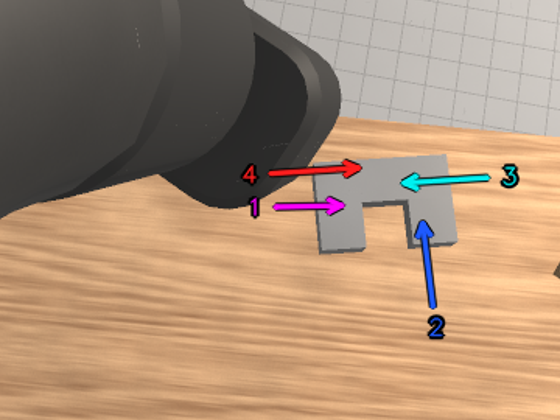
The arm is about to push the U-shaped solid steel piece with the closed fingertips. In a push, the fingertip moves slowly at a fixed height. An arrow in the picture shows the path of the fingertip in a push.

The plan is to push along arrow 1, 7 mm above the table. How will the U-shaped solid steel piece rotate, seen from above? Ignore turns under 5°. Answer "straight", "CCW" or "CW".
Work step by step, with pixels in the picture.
The push goes from (276, 206) to (341, 205).
In the picture, it goes mostly right.
The center of mass is at (382, 200).
The push's line passes through the center of mass.
Pushing right, through the center of mass, slides it with almost no turn.
Answer: straight
